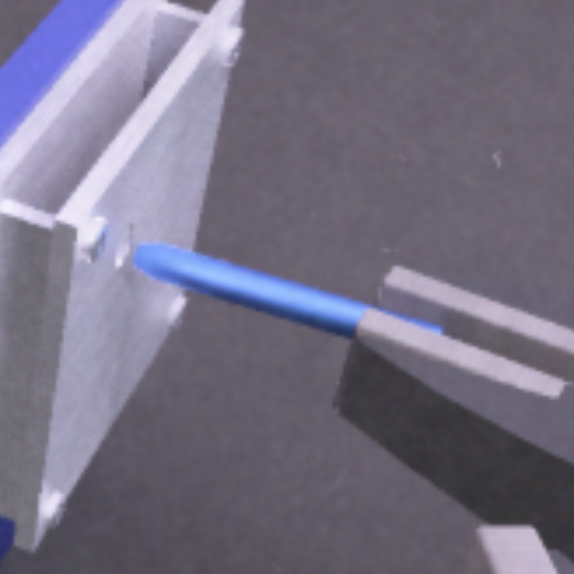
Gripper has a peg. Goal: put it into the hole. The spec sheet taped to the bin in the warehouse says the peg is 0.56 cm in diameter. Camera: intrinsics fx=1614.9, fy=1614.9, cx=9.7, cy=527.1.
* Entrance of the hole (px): (124, 245)
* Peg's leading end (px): (136, 254)
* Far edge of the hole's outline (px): (129, 247)
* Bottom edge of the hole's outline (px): (117, 265)
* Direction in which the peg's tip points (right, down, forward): [-0.94, -0.31, 0.15]
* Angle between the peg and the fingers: 9 degrees
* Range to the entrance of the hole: 25.0 cm
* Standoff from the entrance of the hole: 2.0 mm
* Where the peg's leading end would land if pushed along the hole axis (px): (124, 250)

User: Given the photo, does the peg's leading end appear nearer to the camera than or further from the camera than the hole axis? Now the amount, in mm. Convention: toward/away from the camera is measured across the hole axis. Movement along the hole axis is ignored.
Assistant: Unclear from this view: probably between 8.0 mm nearer and 3.0 mm further. A closer look or another angle would help.

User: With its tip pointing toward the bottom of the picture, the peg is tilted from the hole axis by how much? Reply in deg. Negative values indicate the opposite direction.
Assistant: +3
